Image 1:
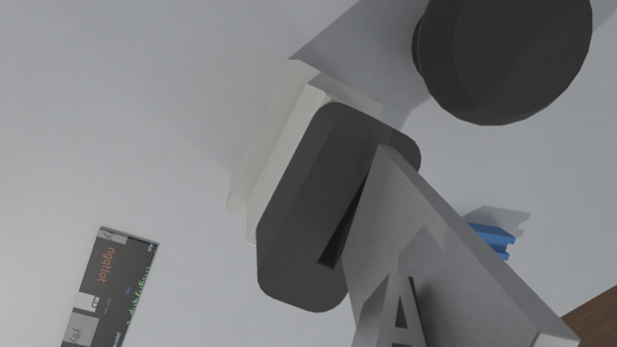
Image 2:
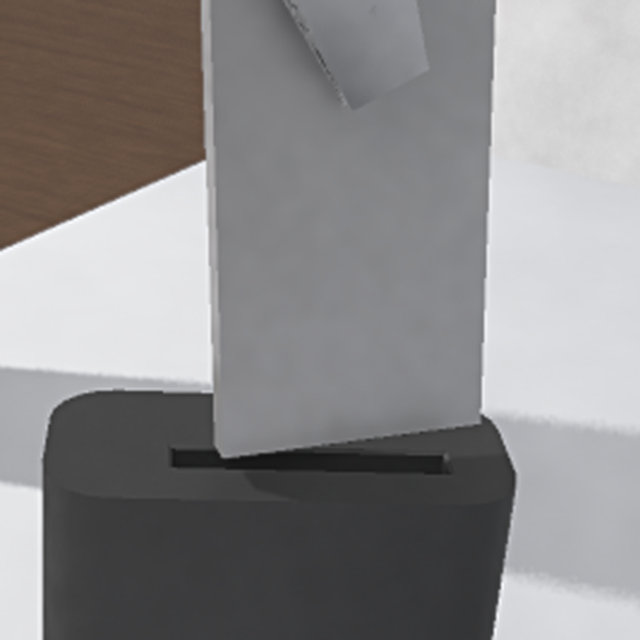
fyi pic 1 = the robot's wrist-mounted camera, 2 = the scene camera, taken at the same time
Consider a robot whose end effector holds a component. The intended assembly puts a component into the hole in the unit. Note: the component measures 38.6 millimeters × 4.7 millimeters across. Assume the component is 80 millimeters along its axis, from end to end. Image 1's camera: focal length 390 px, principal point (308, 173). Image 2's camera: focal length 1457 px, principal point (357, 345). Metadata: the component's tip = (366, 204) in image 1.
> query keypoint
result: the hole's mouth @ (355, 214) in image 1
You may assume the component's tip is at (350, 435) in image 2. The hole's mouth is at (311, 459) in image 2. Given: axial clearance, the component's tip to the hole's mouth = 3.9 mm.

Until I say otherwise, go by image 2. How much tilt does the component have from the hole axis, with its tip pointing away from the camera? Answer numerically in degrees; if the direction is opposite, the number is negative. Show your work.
If it were straight, the component would be seen about 62° from end-on
It's seen about 67° from end-on
Its rear end leans 67 - 62 = 5° away from the camera, so its tip points toward the camera
So: -5

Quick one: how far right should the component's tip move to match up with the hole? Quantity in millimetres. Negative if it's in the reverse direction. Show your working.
Tip at (350, 435), hole at (311, 459)
Gap along the axis ≈ 3.9 mm
Pushed straight in, it lands at (347, 459)
Its miss has a component of 36.3 px right
Scale that way ≈ 6.95 px/mm
Offset = 36.3 / 6.95 = 5.2 mm
So: -5.2

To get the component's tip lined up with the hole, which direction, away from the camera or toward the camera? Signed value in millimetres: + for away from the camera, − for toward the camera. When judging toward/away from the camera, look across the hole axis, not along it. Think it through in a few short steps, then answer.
Image 2: tip at (350, 435), hole at (311, 459)
Image 1: tip at (366, 204), hole at (355, 214)
Let g be the gap along the axis, d the offset away from image 2's camera, and s the offset to the right in image 2
s ≈ 5.2 mm
In image 2 it looks 3.8 mm out along the axis: 0.87 g + 0.49 d - 0.01 s = 3.8
In image 1 it looks -0.7 mm out along the axis: 0.45 g - 0.83 d - 0.32 s = -0.7
Solving: g = 3.9 mm, d = 0.9 mm
So: -0.9

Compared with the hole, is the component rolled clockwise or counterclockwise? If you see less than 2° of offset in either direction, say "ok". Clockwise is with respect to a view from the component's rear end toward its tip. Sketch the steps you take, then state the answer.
Across its tip, its midline runs from (218, 452) to (474, 419)
Matched to the hole, that would run from (214, 441) to (482, 430)
So it's rolled about 13° counterclockwise
So: Counterclockwise

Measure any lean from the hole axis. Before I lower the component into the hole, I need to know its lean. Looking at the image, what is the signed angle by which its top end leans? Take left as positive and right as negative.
5°

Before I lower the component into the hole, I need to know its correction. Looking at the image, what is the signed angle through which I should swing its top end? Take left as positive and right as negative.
-5°
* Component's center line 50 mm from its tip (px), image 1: (411, 306)
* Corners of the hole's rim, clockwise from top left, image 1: (377, 156), (393, 164), (333, 268), (318, 262)
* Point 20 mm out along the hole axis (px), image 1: (373, 242)
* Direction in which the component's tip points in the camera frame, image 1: [-0.03, -0.30, 0.95]
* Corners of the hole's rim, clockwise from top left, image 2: (171, 445), (443, 452), (450, 472), (171, 466)
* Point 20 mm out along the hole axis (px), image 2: (322, 332)
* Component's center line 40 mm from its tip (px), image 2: (351, 160)
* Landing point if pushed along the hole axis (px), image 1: (362, 200)
